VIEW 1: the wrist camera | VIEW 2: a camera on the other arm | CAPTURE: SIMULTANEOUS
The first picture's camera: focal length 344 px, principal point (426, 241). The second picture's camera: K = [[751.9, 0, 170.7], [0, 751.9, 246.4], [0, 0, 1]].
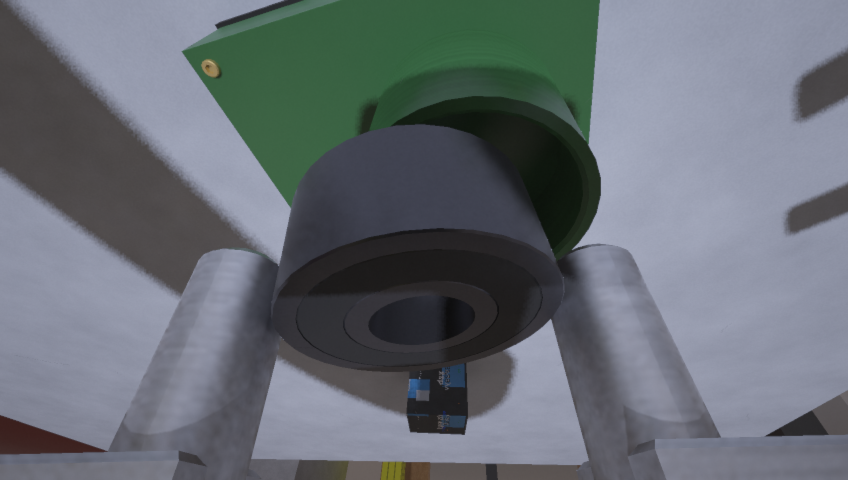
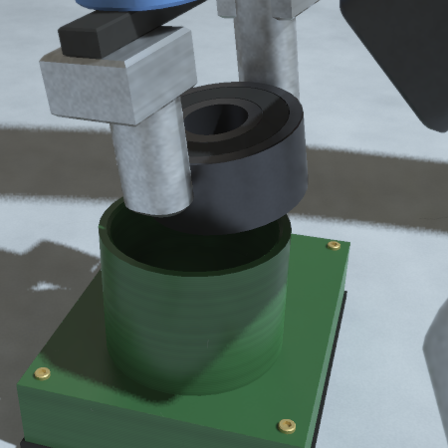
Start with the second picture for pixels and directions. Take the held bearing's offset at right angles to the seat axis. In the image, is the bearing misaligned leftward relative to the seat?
No
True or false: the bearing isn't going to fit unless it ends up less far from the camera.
True
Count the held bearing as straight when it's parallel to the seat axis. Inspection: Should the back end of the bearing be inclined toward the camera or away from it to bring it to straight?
The back end should be inclined 5° away from the camera.
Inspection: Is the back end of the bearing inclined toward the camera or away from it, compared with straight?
The back end is inclined 5° toward the camera.
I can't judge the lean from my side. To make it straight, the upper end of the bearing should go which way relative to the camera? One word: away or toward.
away
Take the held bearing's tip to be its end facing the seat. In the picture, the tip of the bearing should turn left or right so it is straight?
left
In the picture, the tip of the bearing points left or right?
right
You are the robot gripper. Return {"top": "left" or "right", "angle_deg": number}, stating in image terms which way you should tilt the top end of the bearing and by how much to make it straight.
{"top": "right", "angle_deg": 9}
